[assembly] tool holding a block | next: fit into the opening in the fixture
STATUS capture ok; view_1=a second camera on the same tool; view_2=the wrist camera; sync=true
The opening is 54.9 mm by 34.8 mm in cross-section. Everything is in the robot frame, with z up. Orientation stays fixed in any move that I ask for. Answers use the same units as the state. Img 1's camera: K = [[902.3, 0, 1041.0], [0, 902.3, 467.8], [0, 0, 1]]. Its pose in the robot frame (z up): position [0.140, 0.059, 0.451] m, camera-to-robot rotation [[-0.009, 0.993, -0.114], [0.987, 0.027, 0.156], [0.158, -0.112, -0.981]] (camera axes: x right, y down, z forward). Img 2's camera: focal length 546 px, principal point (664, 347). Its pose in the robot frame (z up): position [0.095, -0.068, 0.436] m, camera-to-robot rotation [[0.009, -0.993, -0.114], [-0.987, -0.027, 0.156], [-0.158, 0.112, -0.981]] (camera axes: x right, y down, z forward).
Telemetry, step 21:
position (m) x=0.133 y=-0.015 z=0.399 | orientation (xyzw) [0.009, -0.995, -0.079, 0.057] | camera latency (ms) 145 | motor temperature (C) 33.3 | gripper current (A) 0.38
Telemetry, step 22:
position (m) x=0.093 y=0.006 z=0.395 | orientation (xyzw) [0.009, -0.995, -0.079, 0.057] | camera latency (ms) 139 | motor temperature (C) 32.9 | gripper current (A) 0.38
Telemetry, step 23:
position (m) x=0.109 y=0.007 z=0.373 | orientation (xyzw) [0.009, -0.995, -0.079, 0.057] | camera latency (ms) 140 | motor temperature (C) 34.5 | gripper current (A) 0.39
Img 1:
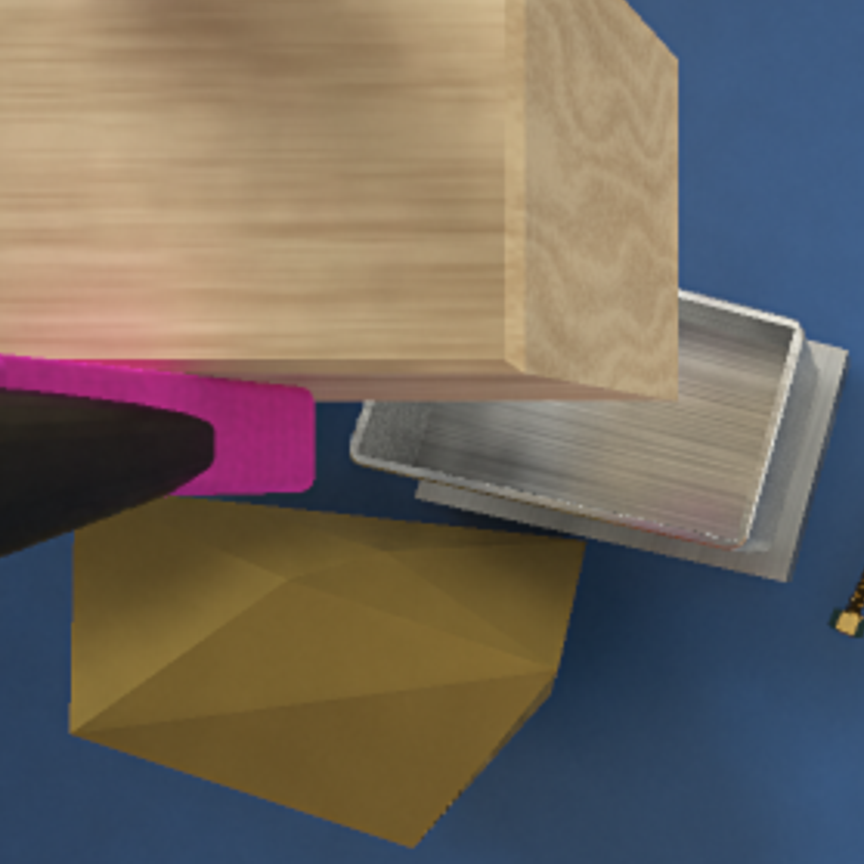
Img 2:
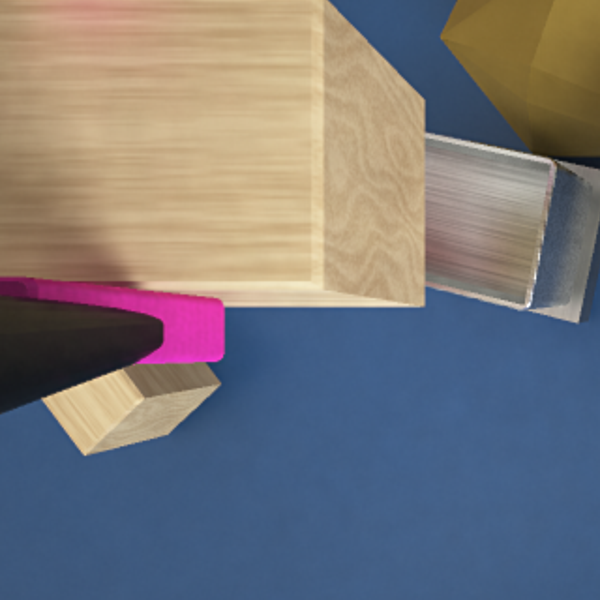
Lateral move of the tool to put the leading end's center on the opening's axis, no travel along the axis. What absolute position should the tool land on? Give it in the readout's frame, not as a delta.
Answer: x=0.114 y=0.008 z=0.373
